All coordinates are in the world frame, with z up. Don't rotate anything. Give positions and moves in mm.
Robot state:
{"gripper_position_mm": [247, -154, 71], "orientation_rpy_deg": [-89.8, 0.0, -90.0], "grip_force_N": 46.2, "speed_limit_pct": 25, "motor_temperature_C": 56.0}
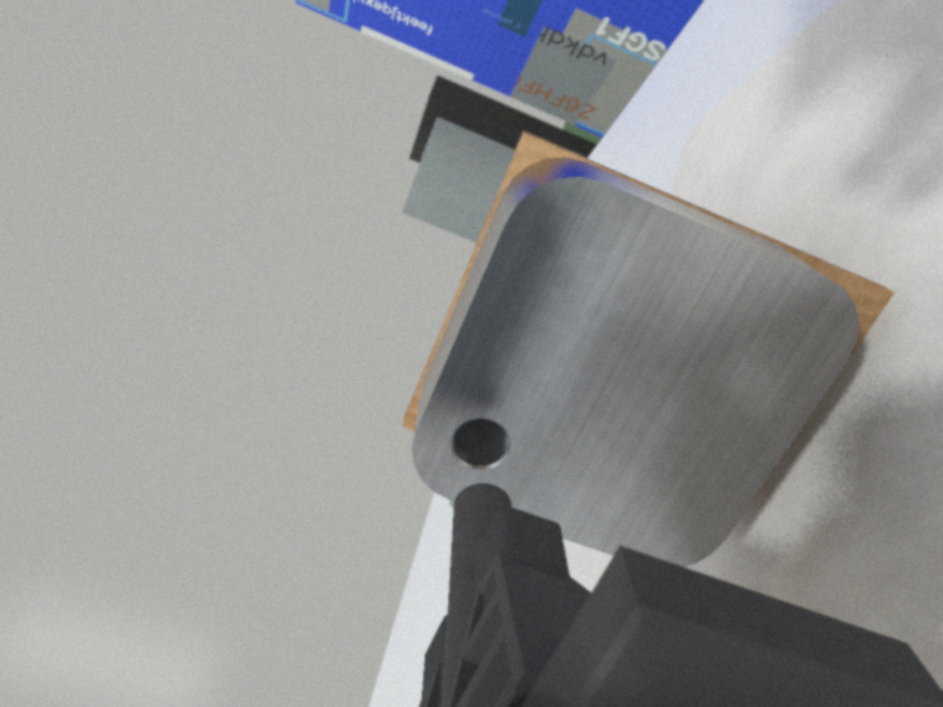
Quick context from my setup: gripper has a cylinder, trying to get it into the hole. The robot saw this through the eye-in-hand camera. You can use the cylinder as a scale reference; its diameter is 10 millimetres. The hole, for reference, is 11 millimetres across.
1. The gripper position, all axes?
[247, -154, 71]
